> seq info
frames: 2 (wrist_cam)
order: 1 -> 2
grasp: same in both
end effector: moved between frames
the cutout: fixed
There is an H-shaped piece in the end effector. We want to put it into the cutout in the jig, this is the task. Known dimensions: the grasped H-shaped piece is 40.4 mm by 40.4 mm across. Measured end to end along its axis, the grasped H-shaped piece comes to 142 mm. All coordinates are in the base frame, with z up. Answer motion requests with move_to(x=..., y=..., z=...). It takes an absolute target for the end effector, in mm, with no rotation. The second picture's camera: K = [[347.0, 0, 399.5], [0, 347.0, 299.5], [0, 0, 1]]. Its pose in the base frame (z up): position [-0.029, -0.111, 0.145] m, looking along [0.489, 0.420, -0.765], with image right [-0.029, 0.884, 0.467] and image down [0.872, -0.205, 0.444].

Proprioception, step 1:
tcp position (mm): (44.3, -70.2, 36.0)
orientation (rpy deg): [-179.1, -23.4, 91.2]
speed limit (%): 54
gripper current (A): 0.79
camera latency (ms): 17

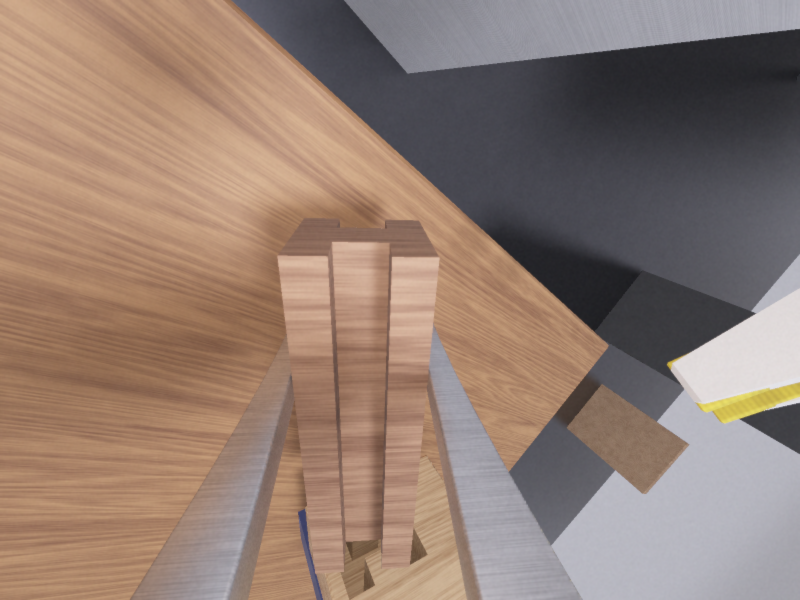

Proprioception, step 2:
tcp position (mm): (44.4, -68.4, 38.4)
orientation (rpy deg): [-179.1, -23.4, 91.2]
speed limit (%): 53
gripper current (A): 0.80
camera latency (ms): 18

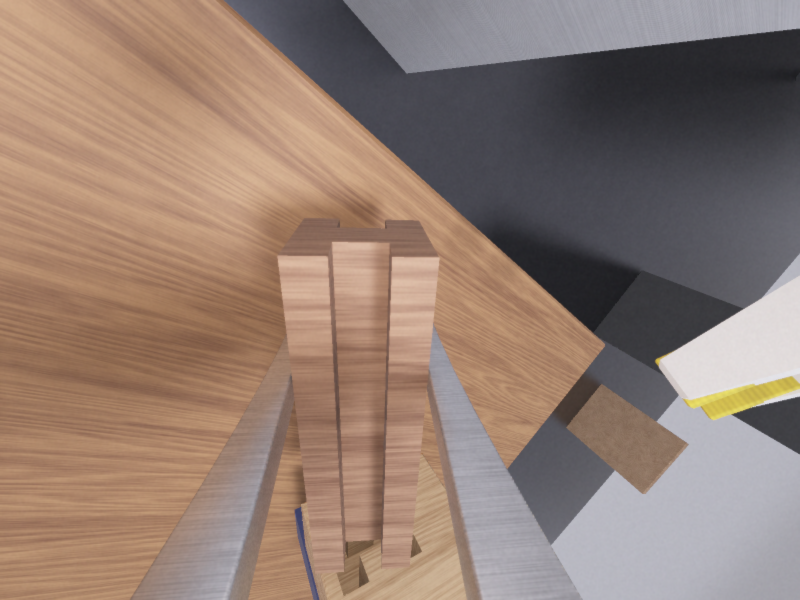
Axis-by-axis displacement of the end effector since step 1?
(0.1, 1.8, 2.4)
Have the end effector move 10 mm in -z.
move_to(x=44.4, y=-68.4, z=28.4)
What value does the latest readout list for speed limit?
53%
